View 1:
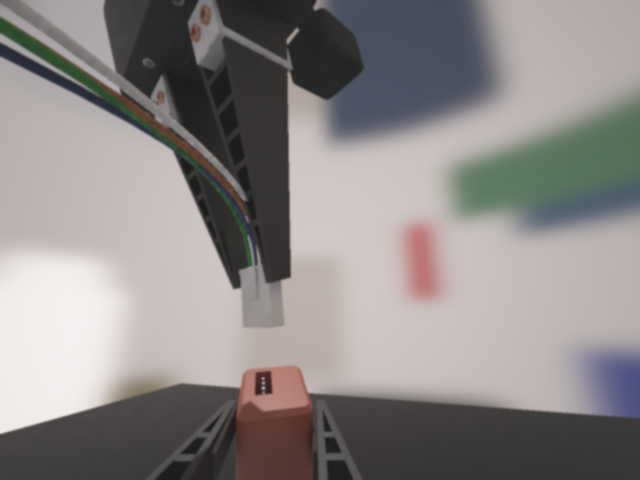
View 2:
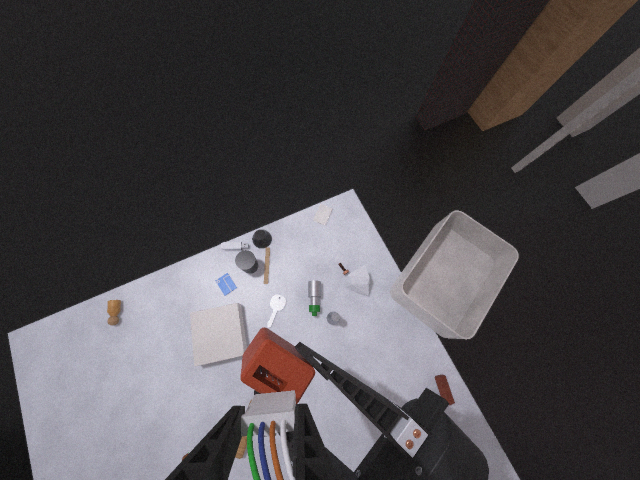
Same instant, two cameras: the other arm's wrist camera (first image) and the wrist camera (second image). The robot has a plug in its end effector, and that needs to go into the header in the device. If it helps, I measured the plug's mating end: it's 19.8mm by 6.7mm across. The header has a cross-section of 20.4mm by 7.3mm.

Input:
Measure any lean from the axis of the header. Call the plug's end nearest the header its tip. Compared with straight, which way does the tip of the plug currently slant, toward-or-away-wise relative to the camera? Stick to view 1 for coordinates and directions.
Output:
Toward the camera
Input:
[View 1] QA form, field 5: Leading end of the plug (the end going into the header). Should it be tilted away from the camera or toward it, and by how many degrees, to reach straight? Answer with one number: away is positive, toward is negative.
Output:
12°
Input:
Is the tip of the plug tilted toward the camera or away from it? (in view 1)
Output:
toward
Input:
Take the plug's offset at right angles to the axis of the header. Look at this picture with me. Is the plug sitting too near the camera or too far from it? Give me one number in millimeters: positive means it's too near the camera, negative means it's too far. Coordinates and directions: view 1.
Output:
+1 mm
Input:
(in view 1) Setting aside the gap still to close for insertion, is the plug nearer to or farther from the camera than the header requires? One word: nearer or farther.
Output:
nearer
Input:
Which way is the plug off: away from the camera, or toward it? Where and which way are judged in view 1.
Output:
toward
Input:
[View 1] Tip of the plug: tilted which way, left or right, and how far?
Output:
4° to the right
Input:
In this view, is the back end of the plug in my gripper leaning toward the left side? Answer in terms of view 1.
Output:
Yes
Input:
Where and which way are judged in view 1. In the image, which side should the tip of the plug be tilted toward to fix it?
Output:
Left
